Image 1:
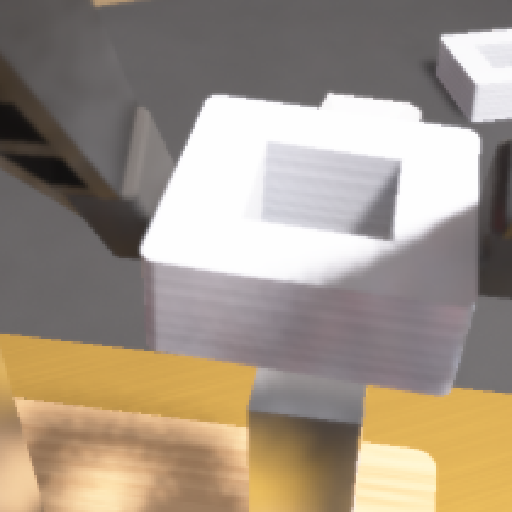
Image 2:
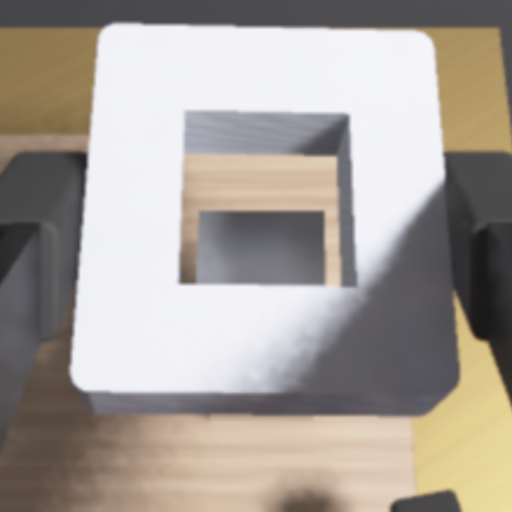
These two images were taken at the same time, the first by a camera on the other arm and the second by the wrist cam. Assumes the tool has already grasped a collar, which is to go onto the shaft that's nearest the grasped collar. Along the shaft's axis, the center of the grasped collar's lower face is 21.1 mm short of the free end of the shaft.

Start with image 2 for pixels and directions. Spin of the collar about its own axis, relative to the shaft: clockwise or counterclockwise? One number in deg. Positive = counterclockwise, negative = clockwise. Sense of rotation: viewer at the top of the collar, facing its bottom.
0.0

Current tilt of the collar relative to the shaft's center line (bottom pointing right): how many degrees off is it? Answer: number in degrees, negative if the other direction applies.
-3.4

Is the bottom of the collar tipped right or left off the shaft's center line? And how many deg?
3.4 degrees left
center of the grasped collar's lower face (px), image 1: (315, 277)
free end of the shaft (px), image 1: (311, 376)
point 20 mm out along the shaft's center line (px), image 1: (315, 283)
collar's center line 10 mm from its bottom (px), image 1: (321, 223)
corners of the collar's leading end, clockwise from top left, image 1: (208, 180), (457, 216), (451, 400), (142, 350)
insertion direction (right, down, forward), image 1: [0.00, 0.73, 0.68]
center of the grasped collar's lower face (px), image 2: (259, 233)
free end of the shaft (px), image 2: (261, 276)
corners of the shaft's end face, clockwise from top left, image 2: (198, 210), (324, 210), (328, 346), (194, 346)
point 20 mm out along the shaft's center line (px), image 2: (261, 236)
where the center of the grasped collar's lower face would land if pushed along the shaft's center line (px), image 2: (260, 275)
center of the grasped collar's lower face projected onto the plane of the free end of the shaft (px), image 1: (310, 376)
